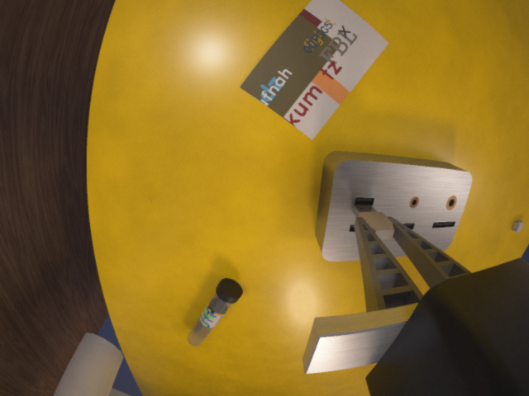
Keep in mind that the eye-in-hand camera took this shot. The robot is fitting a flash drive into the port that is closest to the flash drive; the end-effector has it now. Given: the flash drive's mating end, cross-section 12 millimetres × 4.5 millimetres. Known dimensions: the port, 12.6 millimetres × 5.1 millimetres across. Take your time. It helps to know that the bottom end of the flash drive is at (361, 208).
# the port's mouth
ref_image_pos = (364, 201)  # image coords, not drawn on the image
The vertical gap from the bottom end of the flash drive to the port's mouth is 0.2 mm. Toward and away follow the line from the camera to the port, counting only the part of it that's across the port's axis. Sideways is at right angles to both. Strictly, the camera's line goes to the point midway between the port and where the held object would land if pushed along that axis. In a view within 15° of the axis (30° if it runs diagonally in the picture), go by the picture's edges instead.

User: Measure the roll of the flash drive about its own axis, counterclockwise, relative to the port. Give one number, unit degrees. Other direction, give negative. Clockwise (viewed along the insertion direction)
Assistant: 0
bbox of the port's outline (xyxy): [354, 197, 374, 205]
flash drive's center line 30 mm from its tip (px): (384, 234)
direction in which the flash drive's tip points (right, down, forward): [-0.02, -0.39, 0.92]
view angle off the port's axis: 34°
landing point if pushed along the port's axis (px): (361, 208)
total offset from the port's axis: 4.3 mm
